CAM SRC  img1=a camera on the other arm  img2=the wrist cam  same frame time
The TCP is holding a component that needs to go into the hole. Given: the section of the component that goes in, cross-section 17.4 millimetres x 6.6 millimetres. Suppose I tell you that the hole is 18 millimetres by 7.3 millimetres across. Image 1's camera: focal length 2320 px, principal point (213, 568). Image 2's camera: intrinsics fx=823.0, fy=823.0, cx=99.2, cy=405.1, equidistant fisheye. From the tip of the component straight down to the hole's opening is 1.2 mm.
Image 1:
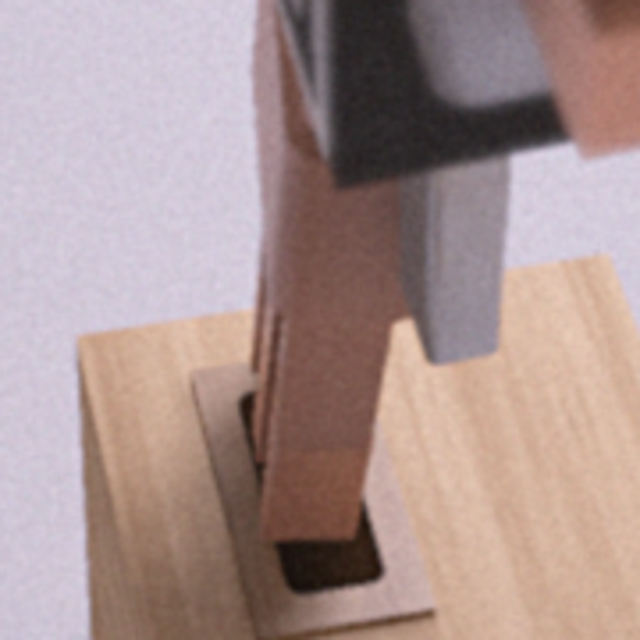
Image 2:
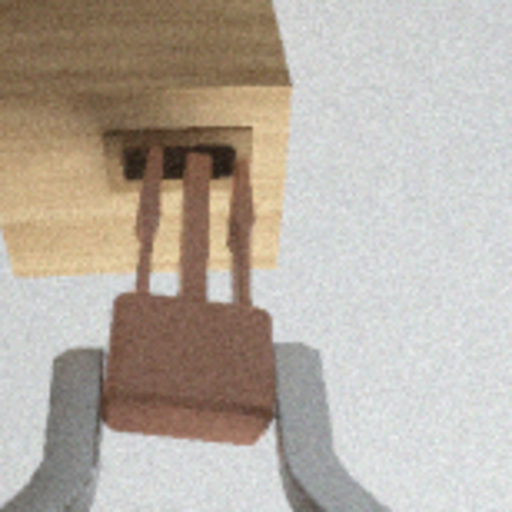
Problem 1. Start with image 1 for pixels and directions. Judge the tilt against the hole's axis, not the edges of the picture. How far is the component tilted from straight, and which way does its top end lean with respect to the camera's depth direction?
3 degrees, top end toward the camera
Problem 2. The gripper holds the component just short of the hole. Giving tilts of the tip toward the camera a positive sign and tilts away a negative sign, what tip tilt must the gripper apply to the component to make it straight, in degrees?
+3°
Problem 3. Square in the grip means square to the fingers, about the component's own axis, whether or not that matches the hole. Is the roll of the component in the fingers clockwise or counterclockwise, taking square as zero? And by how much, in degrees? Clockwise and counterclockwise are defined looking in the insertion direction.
Clockwise, 9°
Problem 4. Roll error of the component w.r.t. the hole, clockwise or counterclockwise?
Clockwise
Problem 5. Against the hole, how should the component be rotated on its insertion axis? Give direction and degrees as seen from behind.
Anticlockwise 9°
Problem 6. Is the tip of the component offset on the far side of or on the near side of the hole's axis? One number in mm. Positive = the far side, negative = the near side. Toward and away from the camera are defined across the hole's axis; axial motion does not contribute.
3
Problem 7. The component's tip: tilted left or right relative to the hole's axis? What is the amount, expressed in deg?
Left, 1°
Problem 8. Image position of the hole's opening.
(309, 485)
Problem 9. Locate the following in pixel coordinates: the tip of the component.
(300, 444)
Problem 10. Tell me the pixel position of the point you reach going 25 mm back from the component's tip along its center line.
(330, 235)
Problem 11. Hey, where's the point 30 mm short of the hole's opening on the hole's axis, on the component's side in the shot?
(337, 210)
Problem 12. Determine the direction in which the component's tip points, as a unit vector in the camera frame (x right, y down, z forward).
[-0.04, 0.48, 0.88]
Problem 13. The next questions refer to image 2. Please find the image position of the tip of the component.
(196, 167)
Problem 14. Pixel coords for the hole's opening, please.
(178, 163)
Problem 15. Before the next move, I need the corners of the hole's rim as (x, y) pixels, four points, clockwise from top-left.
(120, 148), (235, 144), (234, 178), (124, 181)
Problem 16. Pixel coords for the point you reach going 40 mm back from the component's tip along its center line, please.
(187, 378)
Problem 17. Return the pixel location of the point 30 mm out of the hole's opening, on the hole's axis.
(183, 310)
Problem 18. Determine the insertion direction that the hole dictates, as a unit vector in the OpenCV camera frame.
[0.04, -0.85, 0.52]
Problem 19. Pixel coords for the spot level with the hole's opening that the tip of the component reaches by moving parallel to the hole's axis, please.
(196, 162)
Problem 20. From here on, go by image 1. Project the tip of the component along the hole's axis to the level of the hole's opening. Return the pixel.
(300, 453)
